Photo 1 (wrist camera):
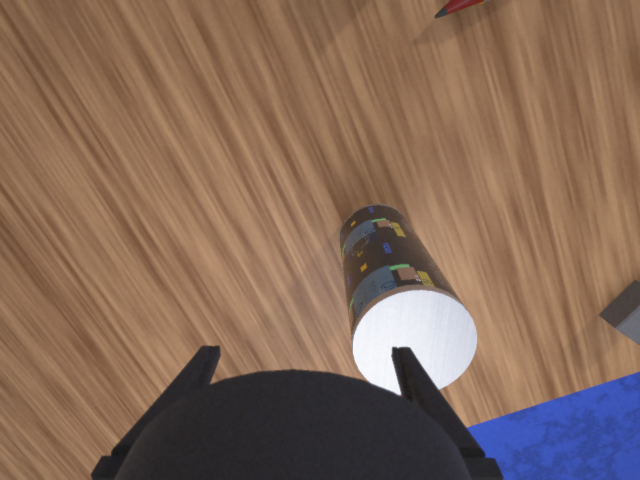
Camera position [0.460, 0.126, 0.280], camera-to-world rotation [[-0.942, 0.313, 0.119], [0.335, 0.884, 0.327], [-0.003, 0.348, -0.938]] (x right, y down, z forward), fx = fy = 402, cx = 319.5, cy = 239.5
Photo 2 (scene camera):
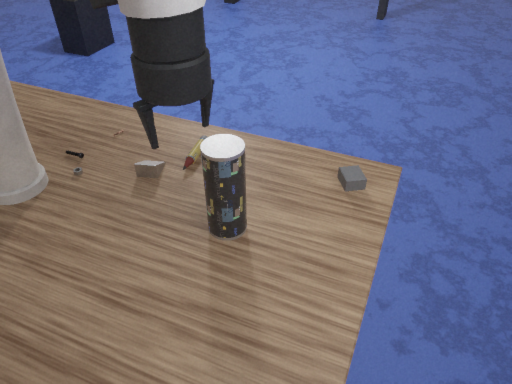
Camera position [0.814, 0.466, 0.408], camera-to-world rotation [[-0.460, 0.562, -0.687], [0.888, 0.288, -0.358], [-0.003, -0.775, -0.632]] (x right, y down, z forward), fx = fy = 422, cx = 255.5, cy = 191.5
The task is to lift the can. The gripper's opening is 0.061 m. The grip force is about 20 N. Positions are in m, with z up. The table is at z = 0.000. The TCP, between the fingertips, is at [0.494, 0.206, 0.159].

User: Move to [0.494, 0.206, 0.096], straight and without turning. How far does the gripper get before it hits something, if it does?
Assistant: About 0.025 m
